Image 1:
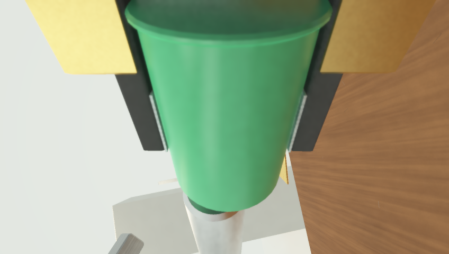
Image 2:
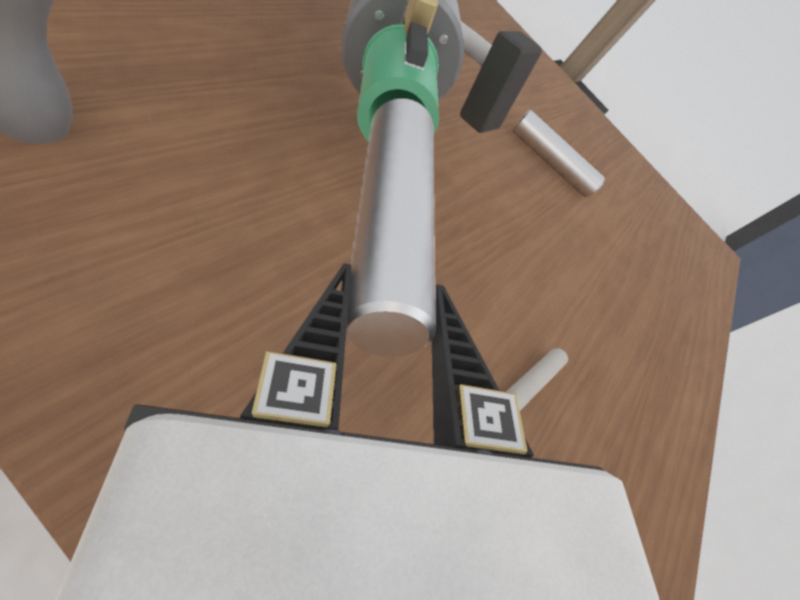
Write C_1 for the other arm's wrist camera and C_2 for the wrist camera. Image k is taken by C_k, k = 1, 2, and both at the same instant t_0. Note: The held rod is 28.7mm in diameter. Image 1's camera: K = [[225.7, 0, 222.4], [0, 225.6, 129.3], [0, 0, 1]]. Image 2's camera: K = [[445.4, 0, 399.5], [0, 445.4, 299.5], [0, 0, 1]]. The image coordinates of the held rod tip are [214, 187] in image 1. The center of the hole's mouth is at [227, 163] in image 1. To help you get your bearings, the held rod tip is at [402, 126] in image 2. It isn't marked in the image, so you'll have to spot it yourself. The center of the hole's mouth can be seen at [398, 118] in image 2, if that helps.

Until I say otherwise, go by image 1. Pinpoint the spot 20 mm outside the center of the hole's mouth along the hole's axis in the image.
[227, 190]
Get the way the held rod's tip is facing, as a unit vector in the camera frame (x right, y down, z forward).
[-0.03, -0.72, -0.70]
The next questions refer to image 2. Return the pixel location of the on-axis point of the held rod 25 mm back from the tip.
[400, 158]
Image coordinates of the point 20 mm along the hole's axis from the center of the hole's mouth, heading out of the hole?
[397, 140]
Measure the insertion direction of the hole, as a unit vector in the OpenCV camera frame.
[0.02, -0.78, 0.62]
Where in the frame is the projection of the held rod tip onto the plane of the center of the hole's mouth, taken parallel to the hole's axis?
[403, 108]
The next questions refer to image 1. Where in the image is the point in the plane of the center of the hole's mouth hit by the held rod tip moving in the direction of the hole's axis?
[212, 164]
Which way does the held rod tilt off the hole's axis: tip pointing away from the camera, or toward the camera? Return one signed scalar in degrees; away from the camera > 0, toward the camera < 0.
-1
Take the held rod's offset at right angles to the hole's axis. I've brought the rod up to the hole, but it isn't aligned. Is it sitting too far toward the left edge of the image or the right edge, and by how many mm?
The left edge, 5.8 mm
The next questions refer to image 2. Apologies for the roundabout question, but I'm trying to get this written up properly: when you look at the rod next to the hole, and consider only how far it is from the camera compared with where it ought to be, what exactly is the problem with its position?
It's too close to the camera
